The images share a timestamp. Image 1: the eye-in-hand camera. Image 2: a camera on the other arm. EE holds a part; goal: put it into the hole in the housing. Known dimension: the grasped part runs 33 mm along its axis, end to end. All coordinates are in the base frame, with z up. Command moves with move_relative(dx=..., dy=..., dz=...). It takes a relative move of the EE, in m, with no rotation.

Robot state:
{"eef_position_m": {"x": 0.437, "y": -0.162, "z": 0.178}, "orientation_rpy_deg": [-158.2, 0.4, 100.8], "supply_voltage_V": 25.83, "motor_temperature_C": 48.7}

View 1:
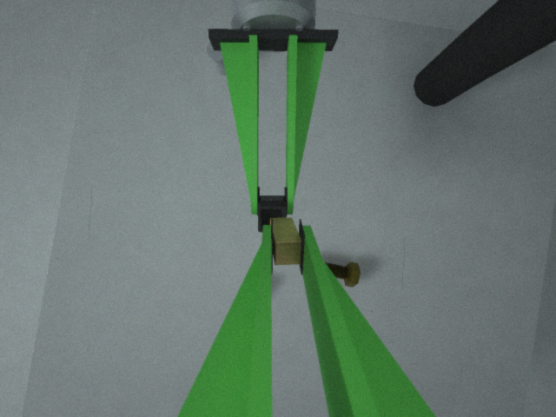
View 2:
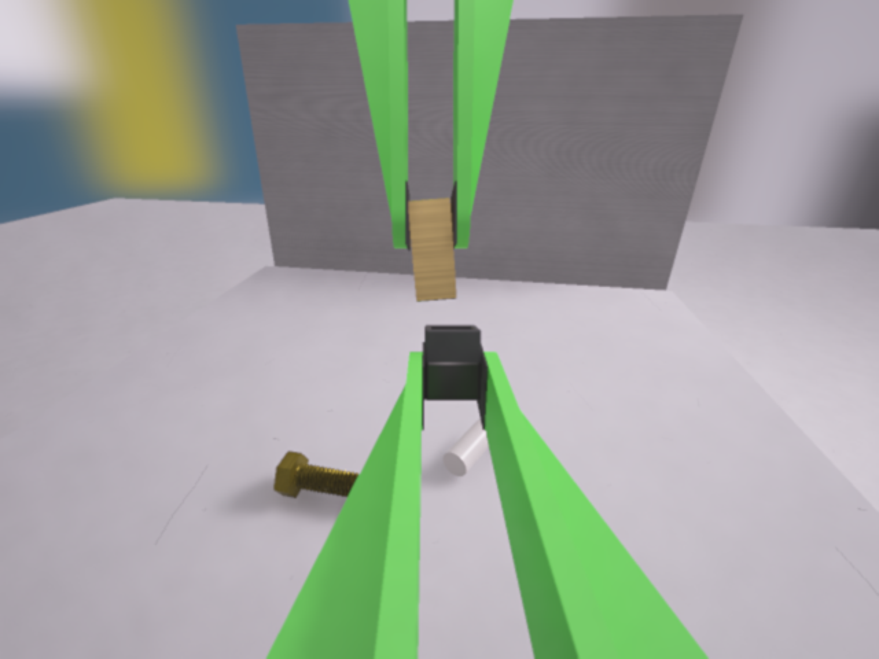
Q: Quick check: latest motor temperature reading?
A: 48.7 C
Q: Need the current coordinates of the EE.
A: {"x": 0.437, "y": -0.162, "z": 0.178}
